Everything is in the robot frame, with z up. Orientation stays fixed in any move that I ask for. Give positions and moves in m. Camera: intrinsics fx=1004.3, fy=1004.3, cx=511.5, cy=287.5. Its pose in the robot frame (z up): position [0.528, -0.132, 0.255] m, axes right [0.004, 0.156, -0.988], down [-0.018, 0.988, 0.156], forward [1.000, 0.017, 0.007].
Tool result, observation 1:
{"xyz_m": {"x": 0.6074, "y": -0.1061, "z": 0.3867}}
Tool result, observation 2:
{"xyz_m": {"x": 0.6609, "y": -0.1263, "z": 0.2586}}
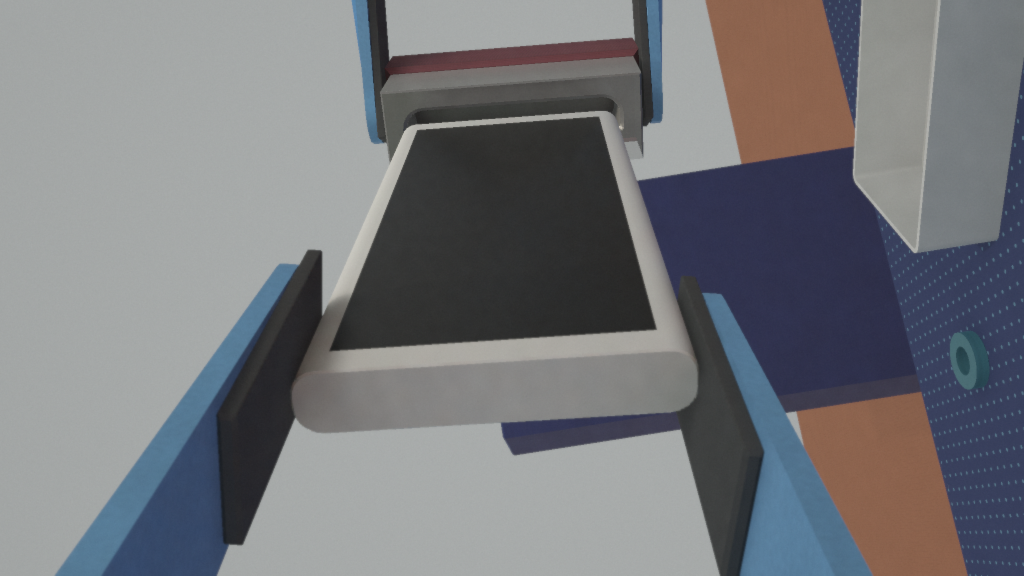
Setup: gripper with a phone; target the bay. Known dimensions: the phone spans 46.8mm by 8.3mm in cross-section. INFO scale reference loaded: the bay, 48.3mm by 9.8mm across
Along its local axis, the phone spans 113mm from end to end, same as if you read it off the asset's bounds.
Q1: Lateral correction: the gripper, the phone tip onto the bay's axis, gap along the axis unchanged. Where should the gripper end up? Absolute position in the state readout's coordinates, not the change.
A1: {"x": 0.6610, "y": -0.1261, "z": 0.2580}
